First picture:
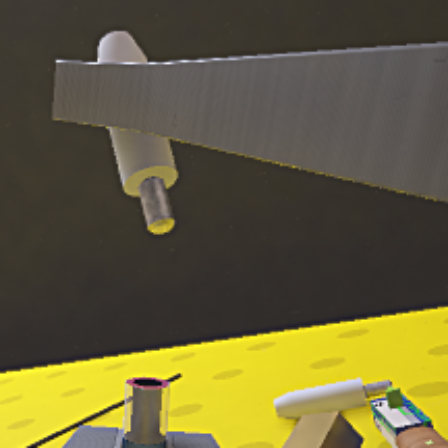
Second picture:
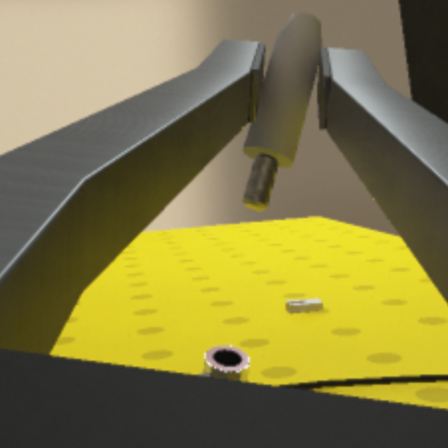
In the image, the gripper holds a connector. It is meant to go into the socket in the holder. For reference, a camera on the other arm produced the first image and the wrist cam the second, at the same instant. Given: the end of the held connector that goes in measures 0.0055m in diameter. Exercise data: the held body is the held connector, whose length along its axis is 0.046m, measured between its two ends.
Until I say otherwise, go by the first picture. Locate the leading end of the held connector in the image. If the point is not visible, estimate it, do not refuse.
(162, 229)

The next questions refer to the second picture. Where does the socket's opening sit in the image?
(227, 358)

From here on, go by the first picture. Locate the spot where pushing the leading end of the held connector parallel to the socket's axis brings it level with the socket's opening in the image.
(153, 381)

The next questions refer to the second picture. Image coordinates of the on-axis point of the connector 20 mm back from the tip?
(278, 119)

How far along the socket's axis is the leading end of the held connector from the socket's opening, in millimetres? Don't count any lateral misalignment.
31.8 mm

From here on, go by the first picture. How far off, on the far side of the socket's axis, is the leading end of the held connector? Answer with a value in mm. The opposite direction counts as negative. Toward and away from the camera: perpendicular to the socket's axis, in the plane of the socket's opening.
1.4

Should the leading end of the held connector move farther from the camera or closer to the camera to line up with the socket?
Closer

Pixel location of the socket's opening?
(147, 382)

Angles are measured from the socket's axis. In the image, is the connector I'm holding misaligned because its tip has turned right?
Yes

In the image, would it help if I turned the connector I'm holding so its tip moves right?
No

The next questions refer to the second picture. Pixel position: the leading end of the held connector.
(253, 207)

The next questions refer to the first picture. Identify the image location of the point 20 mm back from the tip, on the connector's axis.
(141, 144)

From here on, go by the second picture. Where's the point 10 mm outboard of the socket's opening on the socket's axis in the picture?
(232, 310)

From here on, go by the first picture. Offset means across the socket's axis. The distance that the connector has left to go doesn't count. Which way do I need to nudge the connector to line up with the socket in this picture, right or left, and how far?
Left, 1.2 mm

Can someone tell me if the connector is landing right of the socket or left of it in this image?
It's landing right of it.

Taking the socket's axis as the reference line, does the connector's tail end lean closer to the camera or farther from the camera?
Farther

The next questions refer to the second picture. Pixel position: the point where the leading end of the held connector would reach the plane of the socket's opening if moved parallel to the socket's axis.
(236, 359)

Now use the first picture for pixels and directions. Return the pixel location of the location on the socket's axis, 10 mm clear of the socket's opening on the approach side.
(150, 336)

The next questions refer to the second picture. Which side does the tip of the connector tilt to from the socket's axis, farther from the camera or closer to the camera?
Closer

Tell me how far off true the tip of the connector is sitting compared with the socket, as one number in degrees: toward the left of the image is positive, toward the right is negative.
9°

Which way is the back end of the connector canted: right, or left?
It's canted right.
